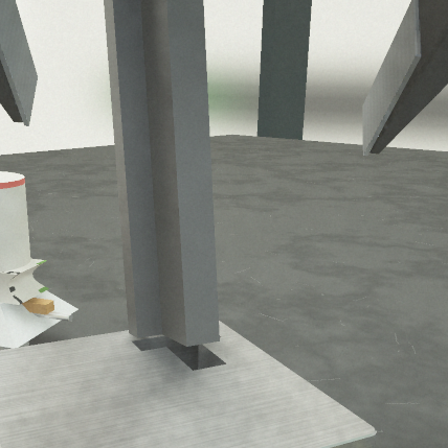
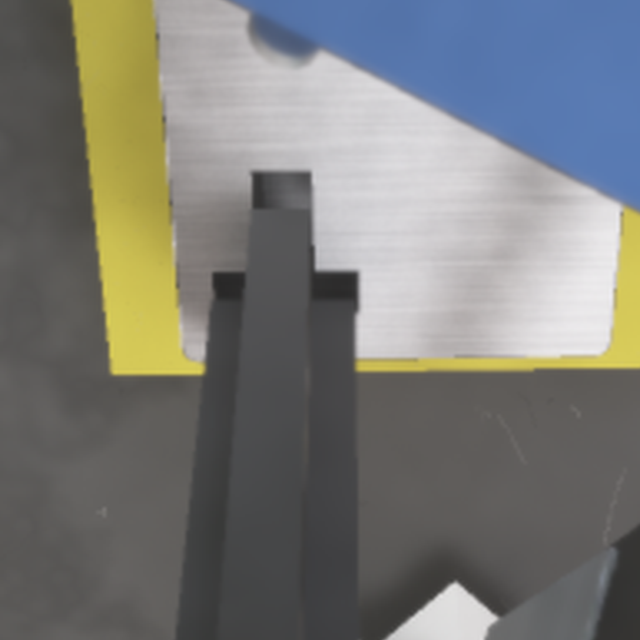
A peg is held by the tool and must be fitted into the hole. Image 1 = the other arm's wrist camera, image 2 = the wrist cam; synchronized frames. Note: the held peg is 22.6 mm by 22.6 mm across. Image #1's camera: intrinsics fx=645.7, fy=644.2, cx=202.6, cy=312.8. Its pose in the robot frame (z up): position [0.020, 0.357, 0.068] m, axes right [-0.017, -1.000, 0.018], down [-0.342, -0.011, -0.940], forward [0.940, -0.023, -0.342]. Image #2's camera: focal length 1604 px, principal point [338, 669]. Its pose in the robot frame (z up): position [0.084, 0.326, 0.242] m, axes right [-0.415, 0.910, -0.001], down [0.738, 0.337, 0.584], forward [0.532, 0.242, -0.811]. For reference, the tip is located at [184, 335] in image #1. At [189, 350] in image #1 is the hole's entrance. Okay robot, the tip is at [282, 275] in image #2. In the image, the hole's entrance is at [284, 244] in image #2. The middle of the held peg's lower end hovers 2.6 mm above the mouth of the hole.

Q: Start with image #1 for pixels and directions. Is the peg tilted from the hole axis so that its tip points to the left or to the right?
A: right
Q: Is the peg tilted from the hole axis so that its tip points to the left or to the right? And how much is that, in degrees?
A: right, 4°
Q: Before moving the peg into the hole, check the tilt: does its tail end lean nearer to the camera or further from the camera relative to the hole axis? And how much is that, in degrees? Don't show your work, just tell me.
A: further, 9°
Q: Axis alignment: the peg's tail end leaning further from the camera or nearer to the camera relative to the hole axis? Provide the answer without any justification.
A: further
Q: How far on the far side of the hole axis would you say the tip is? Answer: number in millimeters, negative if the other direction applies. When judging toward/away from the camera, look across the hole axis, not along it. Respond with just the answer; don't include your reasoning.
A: +3.6
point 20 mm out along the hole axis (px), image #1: [190, 274]
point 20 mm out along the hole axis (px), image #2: [280, 296]
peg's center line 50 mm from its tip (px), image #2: [272, 477]
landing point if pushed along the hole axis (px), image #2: [282, 268]
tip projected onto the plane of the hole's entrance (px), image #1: [184, 344]
